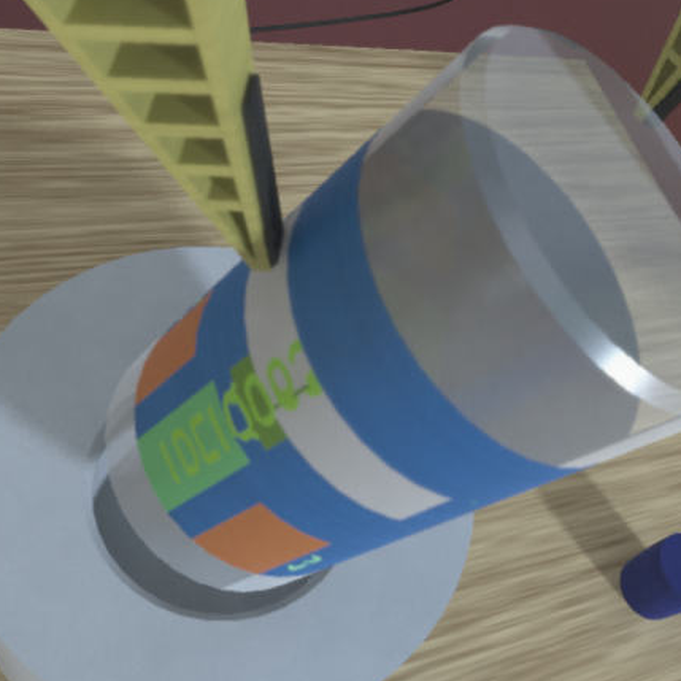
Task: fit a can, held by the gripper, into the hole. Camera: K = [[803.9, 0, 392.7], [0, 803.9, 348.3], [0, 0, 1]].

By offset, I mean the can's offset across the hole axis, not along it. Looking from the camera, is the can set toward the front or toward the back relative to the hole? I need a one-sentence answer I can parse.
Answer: It is set toward the front.
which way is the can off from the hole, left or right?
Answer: left
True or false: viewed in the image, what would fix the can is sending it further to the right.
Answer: True
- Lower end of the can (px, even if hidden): [233, 456]
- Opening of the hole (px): [227, 482]
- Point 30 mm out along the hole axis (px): [248, 428]
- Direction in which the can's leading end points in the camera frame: [-0.63, 0.40, 0.67]
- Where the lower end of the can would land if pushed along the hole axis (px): [220, 491]
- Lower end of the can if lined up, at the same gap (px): [241, 446]
